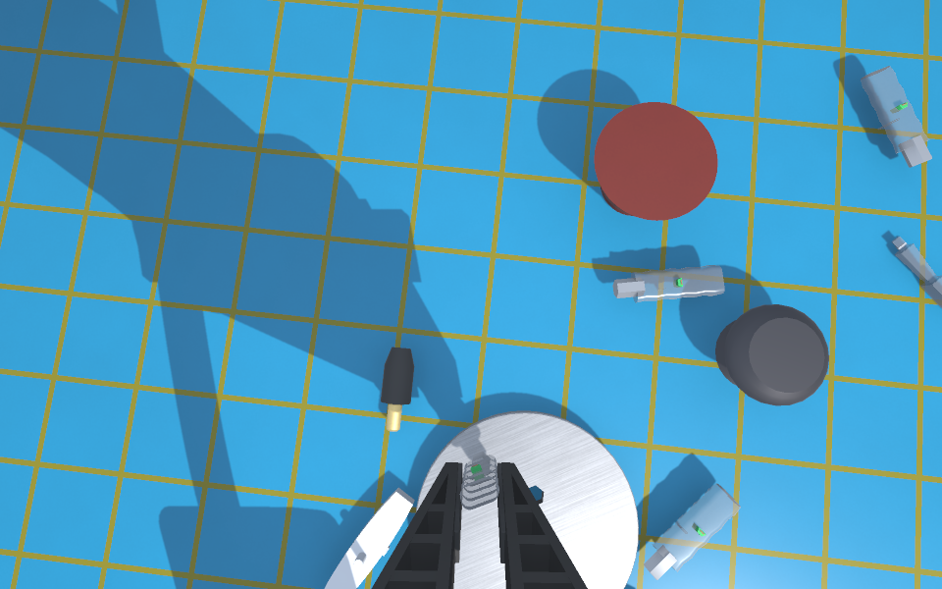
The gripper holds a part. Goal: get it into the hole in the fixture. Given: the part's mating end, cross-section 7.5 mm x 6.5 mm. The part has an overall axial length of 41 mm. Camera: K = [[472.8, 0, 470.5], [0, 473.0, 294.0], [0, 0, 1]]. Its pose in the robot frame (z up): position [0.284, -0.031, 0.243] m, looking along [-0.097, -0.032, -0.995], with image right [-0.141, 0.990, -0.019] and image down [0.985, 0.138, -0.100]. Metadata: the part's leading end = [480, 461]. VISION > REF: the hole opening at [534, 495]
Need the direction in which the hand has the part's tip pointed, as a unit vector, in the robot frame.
[-0.01, 0.01, -1.00]
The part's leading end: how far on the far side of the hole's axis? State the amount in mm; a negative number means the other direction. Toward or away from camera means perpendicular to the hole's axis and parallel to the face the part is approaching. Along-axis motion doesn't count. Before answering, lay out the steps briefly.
Tip at [480, 461], hole at [534, 495]
Gap along the axis ≈ 1.8 mm
Pushed straight in, it lands at [480, 459]
Its miss has a component of 46.1 px towards the camera
Scale that way ≈ 2.69 px/mm
Offset = 46.1 / 2.69 = 17.1 mm
Final answer: -17.1
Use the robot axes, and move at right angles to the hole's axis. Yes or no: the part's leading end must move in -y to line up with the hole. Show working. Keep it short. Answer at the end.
Move right ≈ 17.4 mm, along [-0.33, 0.94, 0.00]
Move away from the camera ≈ 17.1 mm, along [0.94, 0.33, 0.00]
y: 17.4 × 0.94 + 17.1 × 0.33 = 22.0 mm
Final answer: no
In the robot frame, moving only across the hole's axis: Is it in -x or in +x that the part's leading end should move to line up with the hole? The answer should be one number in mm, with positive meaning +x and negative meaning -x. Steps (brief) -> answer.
Move right ≈ 17.4 mm, along [-0.33, 0.94, 0.00]
Move away from the camera ≈ 17.1 mm, along [0.94, 0.33, 0.00]
x: 17.4 × -0.33 + 17.1 × 0.94 = 10.3 mm
Final answer: +10.3
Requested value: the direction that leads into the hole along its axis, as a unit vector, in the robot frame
[0.00, 0.00, -1.00]
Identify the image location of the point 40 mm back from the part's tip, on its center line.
[479, 495]
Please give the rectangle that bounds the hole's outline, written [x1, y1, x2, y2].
[524, 485, 543, 506]
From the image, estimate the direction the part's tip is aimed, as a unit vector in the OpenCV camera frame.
[0.03, 0.10, 0.99]
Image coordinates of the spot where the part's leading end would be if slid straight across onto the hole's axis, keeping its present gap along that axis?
[534, 497]
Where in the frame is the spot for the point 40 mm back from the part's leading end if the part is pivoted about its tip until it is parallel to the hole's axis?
[481, 494]
